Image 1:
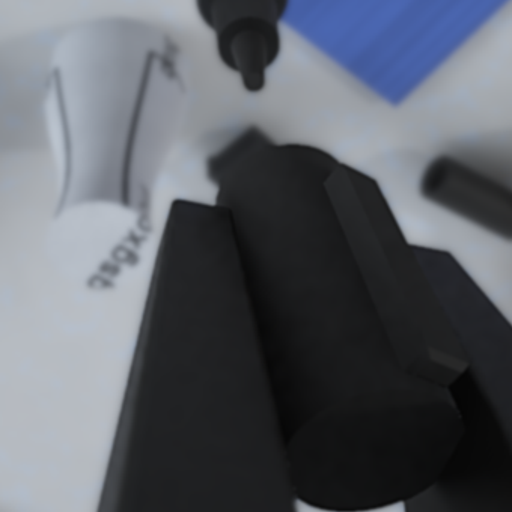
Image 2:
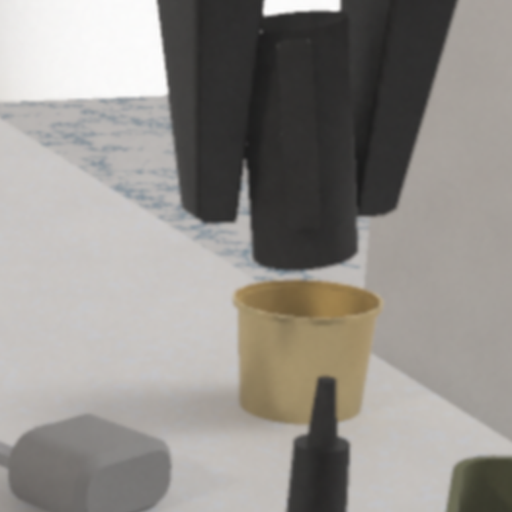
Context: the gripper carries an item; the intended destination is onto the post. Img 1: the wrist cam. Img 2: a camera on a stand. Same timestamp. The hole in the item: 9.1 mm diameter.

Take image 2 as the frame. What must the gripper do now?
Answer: Swing the item's tail end 7° to the right and 3° further from the camera, pivoting on its leading end. Shift the item 3.7 mm to the right and 2.2 mm nearer to the camera. Then guide it straight on.
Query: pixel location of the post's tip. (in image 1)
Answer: (254, 82)
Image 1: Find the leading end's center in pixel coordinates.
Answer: (282, 198)
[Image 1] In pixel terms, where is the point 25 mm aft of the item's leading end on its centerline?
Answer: (359, 416)
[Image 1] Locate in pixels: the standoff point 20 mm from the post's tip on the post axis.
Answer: (270, 197)
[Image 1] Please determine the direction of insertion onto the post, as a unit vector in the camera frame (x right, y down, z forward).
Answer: [-0.02, -0.52, 0.85]
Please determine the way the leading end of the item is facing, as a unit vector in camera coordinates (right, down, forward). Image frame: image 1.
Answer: [-0.14, -0.54, 0.83]
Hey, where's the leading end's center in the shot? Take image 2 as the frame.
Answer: (305, 255)
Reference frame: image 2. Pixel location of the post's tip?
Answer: (326, 378)
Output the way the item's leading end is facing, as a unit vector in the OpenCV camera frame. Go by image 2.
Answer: [0.12, 0.91, 0.40]
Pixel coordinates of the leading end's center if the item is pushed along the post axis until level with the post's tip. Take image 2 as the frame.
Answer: (296, 371)
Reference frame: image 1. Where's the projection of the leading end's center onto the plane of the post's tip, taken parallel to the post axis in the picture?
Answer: (269, 115)
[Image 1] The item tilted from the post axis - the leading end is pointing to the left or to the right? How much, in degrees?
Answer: Left, 7°
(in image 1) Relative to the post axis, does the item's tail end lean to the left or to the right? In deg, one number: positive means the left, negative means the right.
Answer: -7
